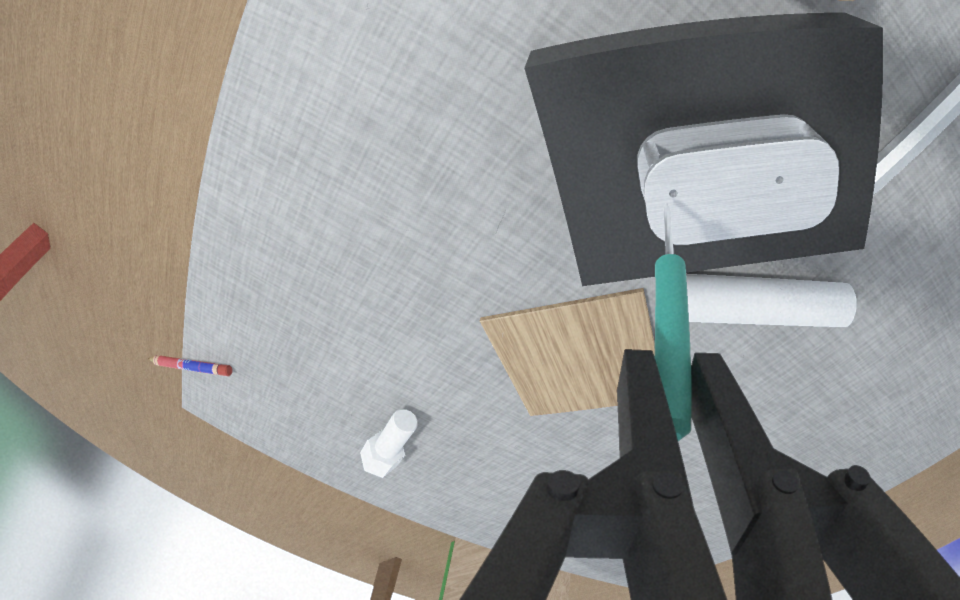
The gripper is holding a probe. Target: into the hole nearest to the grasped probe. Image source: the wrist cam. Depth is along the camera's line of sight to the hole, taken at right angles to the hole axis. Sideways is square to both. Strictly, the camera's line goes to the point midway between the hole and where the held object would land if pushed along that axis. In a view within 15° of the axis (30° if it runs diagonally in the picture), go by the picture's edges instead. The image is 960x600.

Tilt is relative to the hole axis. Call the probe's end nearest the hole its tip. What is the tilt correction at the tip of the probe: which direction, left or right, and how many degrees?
Left, 7°

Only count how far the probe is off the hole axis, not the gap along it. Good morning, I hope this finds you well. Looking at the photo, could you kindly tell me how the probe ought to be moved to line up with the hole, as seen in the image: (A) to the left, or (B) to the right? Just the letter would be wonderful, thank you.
B

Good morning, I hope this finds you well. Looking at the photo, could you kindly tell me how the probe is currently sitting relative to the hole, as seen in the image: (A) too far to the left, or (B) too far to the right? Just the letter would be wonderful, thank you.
A
